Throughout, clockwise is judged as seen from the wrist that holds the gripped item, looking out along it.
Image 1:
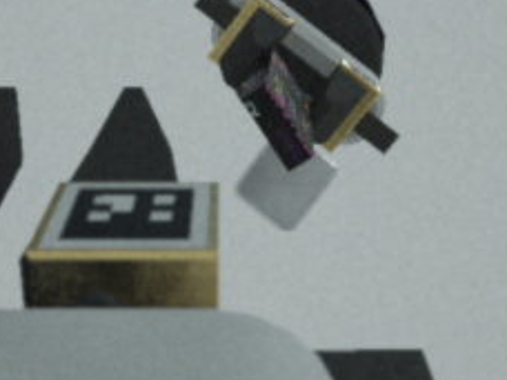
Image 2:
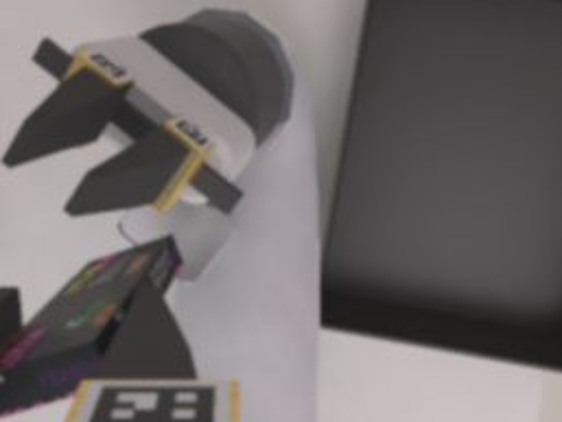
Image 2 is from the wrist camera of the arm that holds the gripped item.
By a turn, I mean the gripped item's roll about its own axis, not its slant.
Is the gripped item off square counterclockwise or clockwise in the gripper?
Counterclockwise
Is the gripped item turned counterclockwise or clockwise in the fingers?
Counterclockwise
